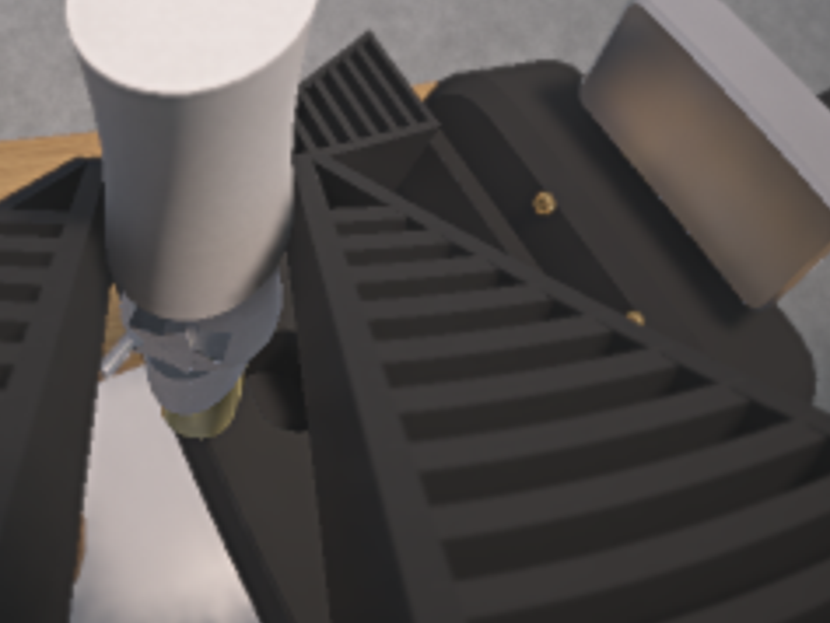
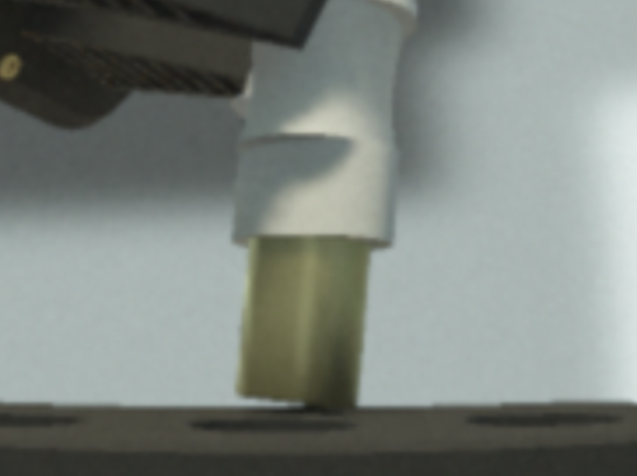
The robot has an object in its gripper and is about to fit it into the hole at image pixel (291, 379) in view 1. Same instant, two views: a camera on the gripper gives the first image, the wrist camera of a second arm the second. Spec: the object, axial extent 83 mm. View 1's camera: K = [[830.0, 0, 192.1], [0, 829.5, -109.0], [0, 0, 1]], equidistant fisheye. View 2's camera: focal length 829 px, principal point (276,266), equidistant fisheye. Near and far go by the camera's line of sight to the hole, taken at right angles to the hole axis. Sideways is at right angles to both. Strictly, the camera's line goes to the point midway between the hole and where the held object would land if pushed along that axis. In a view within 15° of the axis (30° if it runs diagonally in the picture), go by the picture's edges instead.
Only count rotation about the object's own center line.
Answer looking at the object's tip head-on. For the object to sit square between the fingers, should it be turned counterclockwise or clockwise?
clockwise
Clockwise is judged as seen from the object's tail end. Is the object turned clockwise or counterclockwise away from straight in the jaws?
clockwise
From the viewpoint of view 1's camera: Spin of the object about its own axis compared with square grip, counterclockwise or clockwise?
clockwise
